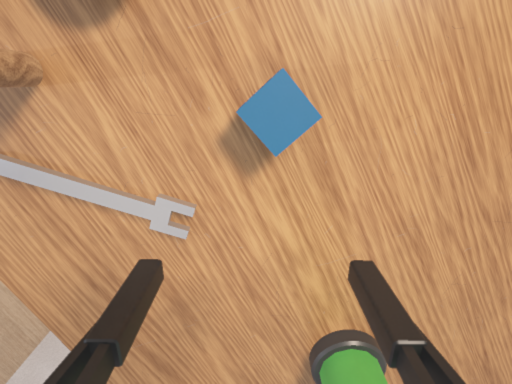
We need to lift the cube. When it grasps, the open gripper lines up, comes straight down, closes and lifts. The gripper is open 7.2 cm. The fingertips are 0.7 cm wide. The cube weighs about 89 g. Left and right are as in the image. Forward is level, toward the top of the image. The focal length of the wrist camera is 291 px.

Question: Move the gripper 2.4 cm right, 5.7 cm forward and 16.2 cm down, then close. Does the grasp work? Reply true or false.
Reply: false

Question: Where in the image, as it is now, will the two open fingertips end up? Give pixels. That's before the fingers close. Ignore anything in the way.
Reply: (241, 99) and (326, 99)
